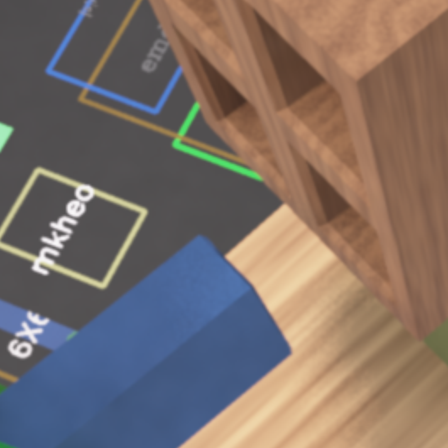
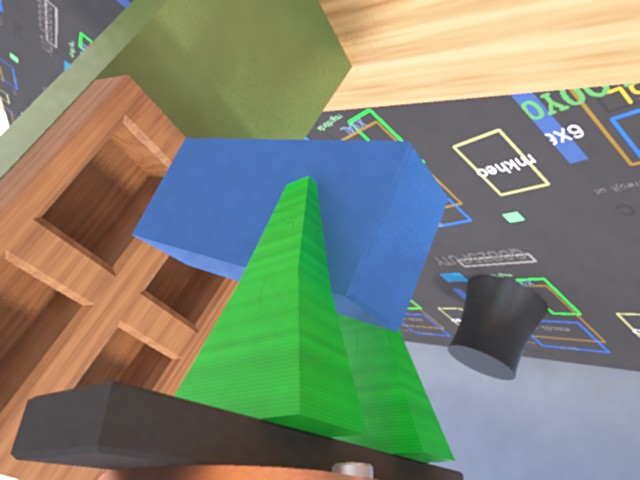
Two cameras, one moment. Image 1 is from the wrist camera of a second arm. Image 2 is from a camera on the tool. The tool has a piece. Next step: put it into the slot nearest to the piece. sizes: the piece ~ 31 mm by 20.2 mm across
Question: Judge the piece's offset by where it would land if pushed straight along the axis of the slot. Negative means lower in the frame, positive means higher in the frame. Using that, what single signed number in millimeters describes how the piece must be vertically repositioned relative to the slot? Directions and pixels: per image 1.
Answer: -2 mm
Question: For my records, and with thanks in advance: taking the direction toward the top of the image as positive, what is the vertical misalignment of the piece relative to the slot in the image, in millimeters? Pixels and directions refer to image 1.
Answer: +2 mm
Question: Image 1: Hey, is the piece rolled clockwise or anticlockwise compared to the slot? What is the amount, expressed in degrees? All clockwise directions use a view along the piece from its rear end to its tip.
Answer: 9.3° anticlockwise
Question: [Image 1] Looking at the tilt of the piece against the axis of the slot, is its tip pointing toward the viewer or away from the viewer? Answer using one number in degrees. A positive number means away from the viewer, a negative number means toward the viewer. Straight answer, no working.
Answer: 0.0
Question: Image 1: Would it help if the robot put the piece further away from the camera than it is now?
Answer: No
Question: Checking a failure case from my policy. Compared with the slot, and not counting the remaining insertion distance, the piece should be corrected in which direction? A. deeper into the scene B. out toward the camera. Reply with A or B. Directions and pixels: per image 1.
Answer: B
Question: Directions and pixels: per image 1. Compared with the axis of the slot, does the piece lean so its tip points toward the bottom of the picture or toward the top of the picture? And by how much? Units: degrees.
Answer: 0.0°
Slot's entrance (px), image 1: (345, 228)
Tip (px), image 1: (250, 294)
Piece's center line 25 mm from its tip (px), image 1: (167, 362)
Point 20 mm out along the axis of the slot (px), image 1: (279, 282)
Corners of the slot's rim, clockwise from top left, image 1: (293, 149), (372, 229), (391, 300), (321, 228)
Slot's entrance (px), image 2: (120, 196)
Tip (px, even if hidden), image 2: (184, 202)
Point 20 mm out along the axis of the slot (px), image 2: (152, 202)
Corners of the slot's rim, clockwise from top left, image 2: (125, 123), (182, 179), (115, 268), (43, 217)
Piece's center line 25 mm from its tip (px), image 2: (238, 212)
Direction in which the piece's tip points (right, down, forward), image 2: [-0.74, -0.15, 0.65]
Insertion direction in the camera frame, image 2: [-0.74, -0.15, 0.65]
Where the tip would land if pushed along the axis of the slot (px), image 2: (140, 195)
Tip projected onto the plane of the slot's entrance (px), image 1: (335, 224)
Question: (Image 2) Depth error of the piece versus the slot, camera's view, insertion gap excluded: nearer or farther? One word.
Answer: farther
